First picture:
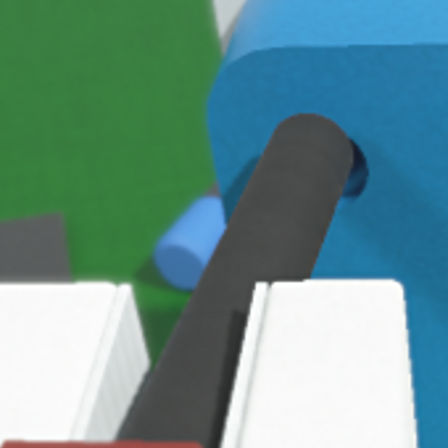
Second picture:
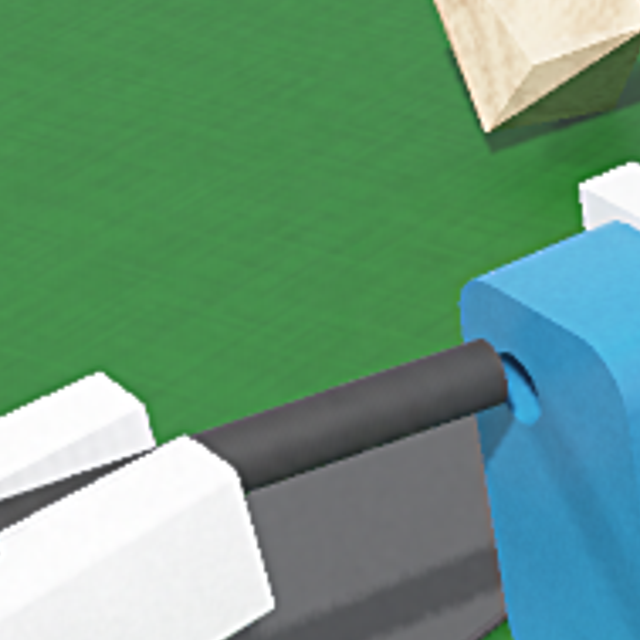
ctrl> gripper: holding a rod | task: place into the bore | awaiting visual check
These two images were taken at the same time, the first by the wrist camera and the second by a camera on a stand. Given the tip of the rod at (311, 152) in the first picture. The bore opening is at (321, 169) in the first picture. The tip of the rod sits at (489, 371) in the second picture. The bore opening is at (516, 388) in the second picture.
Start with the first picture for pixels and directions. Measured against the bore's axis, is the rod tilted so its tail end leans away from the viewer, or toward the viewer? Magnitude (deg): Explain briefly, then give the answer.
Tip at (311, 152)
30 mm back along its center line: (234, 329)
If it were straight, that would be at (264, 351)
The difference has a component of 13.7 px toward the viewer
At about 11.76 px/mm, that's 13.7 / 11.76 = 1.2 mm
Its tail end leans asin(1.2 / 30) = 2° that way, so its tip points away from the viewer
Answer: 2° toward

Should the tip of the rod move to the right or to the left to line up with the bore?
Right

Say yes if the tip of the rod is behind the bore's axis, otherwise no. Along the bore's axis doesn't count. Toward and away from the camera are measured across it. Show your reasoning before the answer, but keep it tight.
The first picture: tip at (311, 152), bore at (321, 169)
The second picture: tip at (489, 371), bore at (516, 388)
Let g be the gap along the axis, d the offset away from the first picture's camera, and s the offset to the right in the first picture
s ≈ -1.2 mm
In the first picture it looks -1.2 mm out along the axis: 0.48 g + 0.88 d + 0.01 s = -1.2
In the second picture it looks 1.8 mm out along the axis: 0.9 g + 0.34 d - 0.27 s = 1.8
Solving: g = 2.7 mm, d = -2.8 mm
Answer: No

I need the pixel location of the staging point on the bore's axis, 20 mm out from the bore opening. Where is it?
(295, 290)

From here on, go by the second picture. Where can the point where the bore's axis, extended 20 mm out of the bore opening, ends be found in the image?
(351, 463)

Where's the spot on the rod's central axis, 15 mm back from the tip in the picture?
(358, 416)

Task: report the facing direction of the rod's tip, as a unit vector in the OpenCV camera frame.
[0.79, -0.29, 0.54]

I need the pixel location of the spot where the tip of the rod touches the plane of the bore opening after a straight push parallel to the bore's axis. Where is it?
(511, 361)

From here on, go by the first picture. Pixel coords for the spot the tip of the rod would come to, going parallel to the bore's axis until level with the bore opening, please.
(314, 138)
